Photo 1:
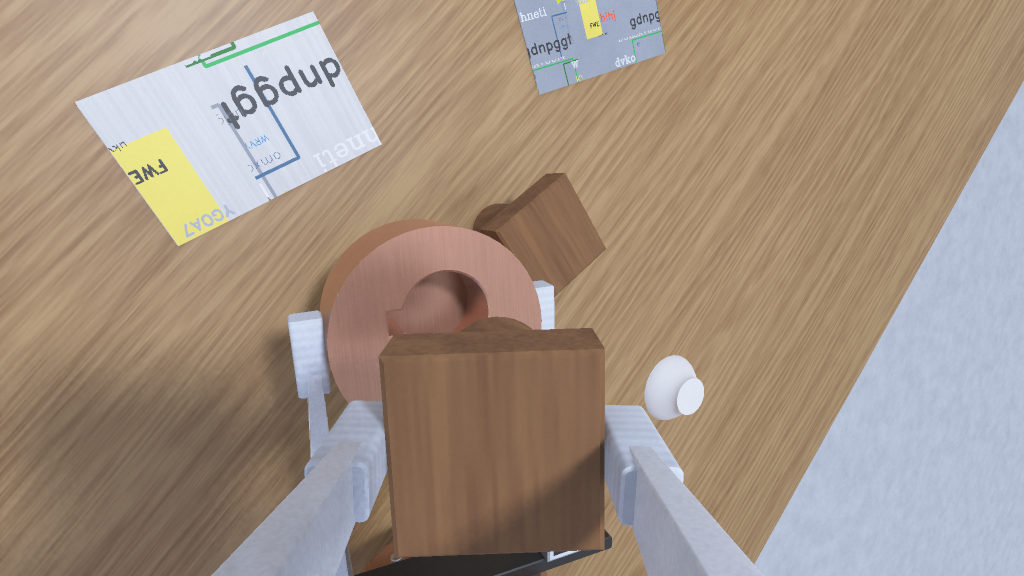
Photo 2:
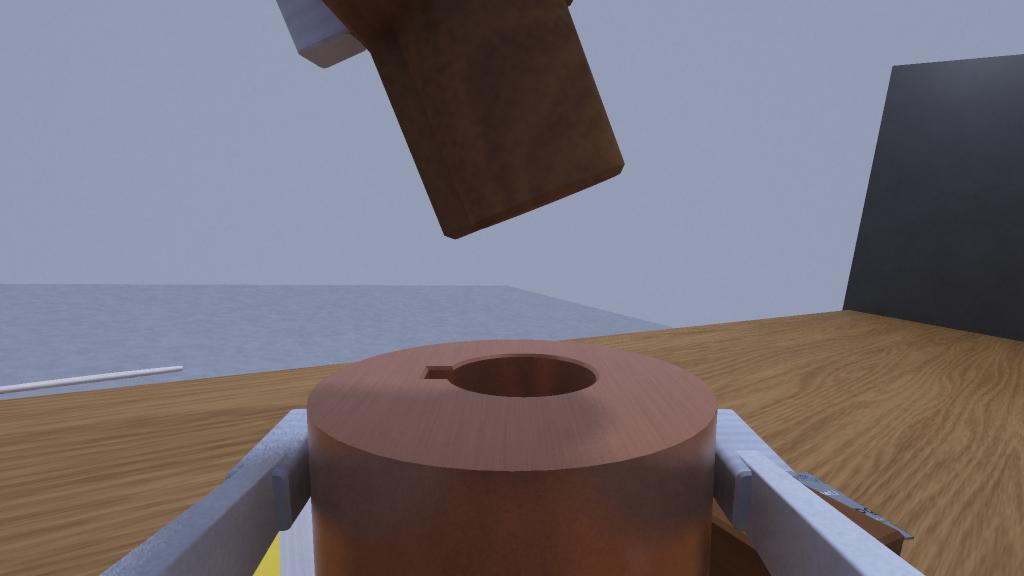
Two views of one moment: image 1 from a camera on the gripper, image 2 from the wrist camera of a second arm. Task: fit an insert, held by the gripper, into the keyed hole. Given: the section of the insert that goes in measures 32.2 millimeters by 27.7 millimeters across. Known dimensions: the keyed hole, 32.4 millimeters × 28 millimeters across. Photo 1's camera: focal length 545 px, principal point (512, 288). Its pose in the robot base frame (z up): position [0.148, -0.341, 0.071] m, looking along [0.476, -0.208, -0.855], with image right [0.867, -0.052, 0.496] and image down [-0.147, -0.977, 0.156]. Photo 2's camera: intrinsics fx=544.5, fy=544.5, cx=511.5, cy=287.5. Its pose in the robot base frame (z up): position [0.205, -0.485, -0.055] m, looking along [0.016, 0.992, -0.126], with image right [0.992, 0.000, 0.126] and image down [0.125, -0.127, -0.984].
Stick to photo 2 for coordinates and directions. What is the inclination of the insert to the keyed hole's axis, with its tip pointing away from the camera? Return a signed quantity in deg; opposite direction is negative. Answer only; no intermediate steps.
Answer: 0
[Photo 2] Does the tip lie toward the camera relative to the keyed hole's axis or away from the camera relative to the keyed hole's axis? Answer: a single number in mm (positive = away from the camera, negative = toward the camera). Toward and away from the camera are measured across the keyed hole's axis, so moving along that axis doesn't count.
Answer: -7.0
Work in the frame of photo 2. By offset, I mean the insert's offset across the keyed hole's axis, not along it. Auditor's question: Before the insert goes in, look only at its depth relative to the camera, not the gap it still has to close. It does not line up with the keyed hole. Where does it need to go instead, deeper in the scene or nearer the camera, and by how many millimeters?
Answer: Deeper in the scene, 7.0 mm
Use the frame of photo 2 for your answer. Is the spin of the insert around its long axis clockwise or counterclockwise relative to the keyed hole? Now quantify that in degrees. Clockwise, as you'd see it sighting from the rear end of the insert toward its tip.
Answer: Clockwise, 1°
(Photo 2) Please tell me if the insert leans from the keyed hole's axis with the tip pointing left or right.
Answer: Right
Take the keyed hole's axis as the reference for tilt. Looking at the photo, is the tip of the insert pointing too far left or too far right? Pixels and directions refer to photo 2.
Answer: It's pointing too far right.
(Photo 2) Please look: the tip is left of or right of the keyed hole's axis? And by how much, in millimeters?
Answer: Right, 4.7 mm
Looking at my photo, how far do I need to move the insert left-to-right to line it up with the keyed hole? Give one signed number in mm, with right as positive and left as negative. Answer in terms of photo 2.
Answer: -4.7 mm
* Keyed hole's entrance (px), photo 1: (447, 315)
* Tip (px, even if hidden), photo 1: (498, 366)
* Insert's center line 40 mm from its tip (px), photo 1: (496, 434)
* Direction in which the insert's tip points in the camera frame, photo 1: [-0.02, -0.19, 0.98]
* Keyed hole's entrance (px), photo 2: (522, 372)
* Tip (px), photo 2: (549, 202)
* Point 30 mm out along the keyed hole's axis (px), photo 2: (522, 213)
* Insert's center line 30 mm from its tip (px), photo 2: (483, 30)
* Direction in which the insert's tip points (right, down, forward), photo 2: [0.37, 0.93, 0.10]
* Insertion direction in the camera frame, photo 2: [0.00, 0.99, 0.13]
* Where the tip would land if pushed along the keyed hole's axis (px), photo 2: (547, 383)
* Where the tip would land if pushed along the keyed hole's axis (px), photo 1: (462, 335)
